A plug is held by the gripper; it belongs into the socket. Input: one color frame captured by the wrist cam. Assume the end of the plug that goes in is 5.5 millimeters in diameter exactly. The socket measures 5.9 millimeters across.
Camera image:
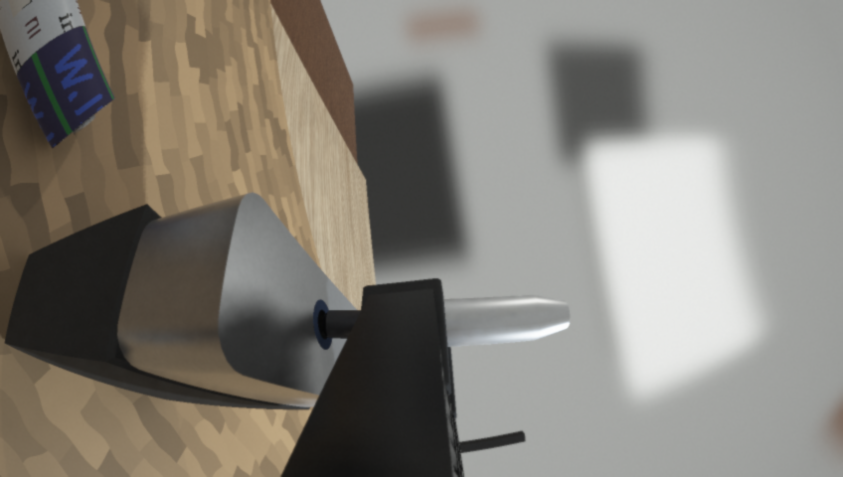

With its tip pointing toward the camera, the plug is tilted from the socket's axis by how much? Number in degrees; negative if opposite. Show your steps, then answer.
Tip at [325, 324]
30 mm back along its center line: [482, 321]
If it were straight, that would be at [482, 302]
The difference has a component of 1.6 px away from the camera
At about 0.57 px/mm, that's 1.6 / 0.57 = 2.8 mm
Its tail end leans asin(2.8 / 30) = 5° that way, so its tip points toward the camera
Answer: 5
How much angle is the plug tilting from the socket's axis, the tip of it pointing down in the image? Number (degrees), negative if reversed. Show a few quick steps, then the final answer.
Tip at [325, 324]
30 mm back along its center line: [482, 321]
If it were straight, that would be at [482, 302]
The difference has a component of 18.5 px down in the image
At about 5.3 px/mm, that's 18.5 / 5.3 = 3.5 mm
Its tail end leans asin(3.5 / 30) = 7° that way, so its tip points up in the image
Answer: -7
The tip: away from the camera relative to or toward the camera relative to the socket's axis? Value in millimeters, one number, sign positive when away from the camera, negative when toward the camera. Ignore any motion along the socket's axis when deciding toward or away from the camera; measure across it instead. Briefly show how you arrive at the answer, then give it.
Tip at [325, 324], socket at [323, 324]
Gap along the axis ≈ 0.4 mm
Pushed straight in, it lands at [323, 324]
Its miss has a component of 0.1 px away from the camera
Scale that way ≈ 1.87 px/mm
Offset = 0.1 / 1.87 = 0.1 mm
Answer: 0.1
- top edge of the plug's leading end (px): [325, 314]
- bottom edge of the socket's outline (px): [325, 339]
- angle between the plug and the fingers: 90°
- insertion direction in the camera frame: [-0.99, 0.16, 0.04]
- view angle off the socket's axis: 69°
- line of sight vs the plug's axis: 75°
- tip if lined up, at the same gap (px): [325, 324]
